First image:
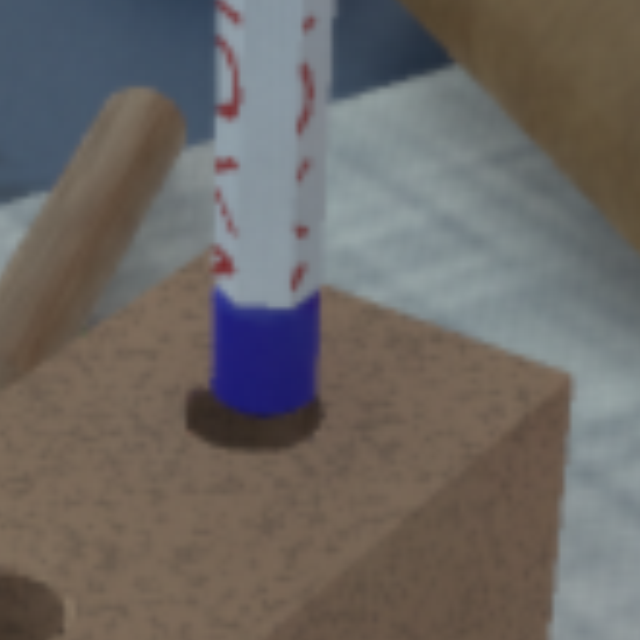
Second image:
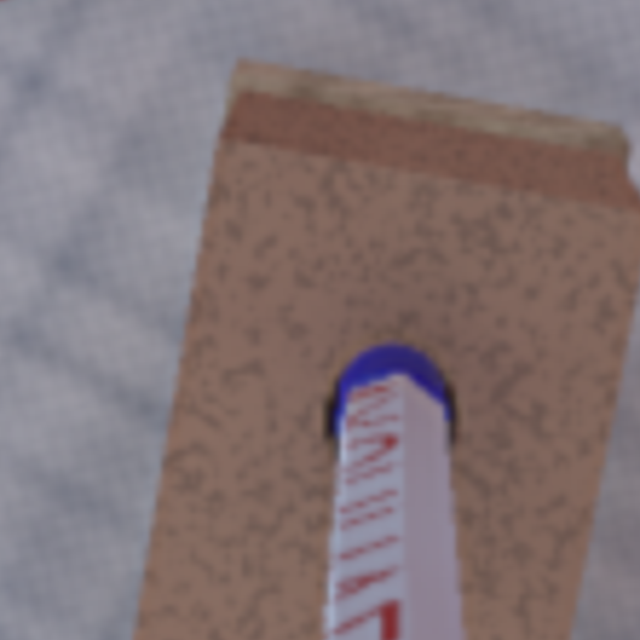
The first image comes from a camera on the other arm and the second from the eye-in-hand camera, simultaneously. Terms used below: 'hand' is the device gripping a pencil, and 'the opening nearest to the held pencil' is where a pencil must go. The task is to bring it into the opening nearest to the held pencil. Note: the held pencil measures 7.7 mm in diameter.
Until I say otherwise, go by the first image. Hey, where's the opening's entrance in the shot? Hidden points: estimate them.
(252, 412)

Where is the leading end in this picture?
(263, 396)

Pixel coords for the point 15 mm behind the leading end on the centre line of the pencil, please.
(269, 216)

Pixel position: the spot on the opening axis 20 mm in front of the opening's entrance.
(259, 167)

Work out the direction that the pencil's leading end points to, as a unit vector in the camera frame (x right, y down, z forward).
[0.01, 0.85, 0.53]

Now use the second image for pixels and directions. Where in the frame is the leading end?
(392, 391)

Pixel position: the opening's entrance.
(392, 418)

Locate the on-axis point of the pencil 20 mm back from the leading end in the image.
(392, 469)

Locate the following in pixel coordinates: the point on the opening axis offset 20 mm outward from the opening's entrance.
(392, 499)

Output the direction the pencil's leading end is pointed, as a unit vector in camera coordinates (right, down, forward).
[0.00, -0.15, 0.99]

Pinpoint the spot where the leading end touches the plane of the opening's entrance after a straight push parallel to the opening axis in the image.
(392, 391)

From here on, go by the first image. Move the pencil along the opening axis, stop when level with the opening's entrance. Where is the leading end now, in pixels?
(263, 398)

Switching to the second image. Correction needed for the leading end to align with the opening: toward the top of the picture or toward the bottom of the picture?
Down

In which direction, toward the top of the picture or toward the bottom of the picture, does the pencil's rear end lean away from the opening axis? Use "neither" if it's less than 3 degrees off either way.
neither

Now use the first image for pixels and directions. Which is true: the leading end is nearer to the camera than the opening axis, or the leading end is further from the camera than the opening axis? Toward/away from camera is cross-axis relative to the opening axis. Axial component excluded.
Further

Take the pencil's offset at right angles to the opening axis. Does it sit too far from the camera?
Yes.
